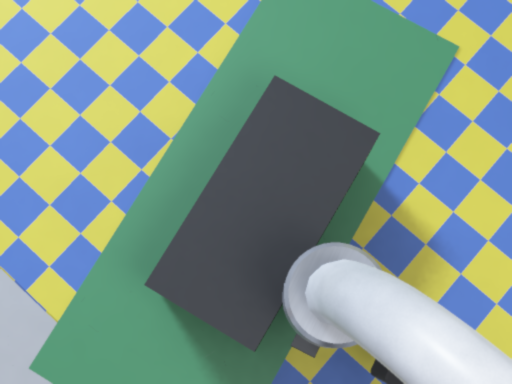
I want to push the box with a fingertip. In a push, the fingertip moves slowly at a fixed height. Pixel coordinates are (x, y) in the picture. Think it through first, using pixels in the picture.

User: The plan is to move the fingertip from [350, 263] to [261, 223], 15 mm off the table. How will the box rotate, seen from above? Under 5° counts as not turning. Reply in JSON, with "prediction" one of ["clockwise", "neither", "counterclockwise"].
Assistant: Center of mass: [264, 218]
Looking along the push, its line passes 1 mm left of the center of mass.
That leaves almost no lever to turn it.
Answer: {"prediction": "neither"}
